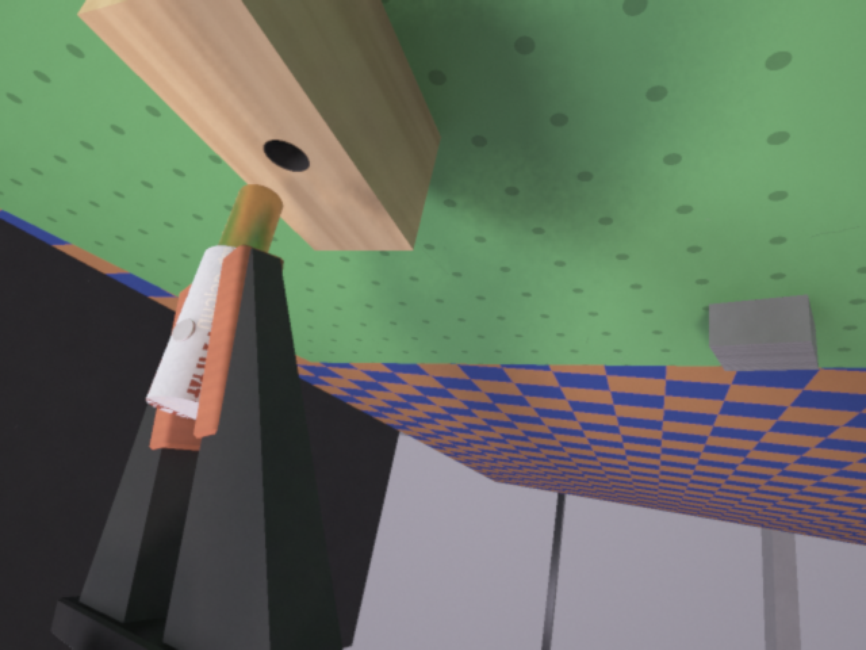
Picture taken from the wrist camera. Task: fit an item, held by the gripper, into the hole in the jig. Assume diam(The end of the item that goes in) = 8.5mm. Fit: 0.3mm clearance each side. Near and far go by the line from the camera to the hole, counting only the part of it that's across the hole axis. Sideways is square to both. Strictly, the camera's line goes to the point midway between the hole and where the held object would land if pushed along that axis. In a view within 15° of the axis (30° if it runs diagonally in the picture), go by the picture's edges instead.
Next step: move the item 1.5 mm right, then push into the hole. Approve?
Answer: No. Swing the item's rear end 8 degrees farther from the camera, pivoting on its tip. Then make that move, and push it straight in.
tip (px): [261, 198]
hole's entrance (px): [286, 156]
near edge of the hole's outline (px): [291, 144]
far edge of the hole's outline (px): [282, 167]
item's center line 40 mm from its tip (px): [192, 392]
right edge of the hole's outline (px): [307, 166]
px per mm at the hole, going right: 5.3
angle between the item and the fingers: 10 degrees
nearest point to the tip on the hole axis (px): [269, 201]
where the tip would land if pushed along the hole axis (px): [279, 153]
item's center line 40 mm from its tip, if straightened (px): [185, 396]
